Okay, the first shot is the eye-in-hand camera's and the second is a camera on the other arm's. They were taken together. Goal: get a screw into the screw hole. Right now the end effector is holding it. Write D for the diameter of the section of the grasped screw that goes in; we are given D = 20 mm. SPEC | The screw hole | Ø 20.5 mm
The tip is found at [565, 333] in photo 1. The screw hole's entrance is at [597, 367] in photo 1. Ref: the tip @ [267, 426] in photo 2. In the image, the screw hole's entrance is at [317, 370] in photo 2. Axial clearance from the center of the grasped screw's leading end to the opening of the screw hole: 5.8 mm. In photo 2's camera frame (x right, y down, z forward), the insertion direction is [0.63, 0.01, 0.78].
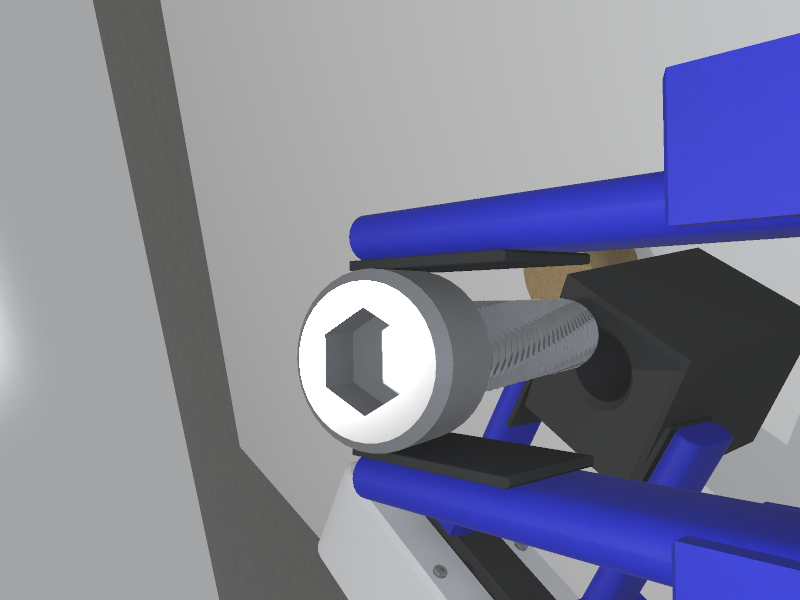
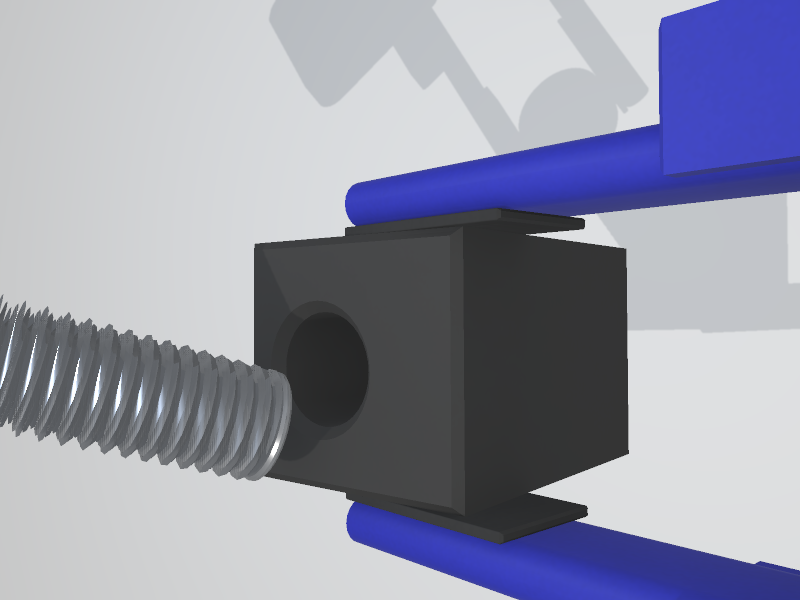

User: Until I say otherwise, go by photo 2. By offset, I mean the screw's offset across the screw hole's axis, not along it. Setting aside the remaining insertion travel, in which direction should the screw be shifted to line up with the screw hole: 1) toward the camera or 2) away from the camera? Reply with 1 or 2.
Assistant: 1
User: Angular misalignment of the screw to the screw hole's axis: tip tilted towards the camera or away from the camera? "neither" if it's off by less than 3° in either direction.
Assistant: Towards
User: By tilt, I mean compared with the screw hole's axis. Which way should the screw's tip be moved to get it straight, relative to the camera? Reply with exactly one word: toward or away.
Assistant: away
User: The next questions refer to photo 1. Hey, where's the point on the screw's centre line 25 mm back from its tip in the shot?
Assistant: [533, 338]
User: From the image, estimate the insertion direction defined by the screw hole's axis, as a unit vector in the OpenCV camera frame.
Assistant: [0.81, -0.15, 0.56]
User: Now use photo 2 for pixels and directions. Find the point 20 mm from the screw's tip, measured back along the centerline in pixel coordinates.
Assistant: [156, 399]
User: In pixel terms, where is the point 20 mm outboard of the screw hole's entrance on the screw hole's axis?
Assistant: [226, 378]
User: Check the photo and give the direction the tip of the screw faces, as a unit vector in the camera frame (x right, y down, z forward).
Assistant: [0.83, 0.30, 0.48]
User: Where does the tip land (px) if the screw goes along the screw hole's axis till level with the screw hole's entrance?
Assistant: [292, 422]
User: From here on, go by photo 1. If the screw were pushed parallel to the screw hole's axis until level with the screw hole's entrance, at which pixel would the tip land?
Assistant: [579, 330]
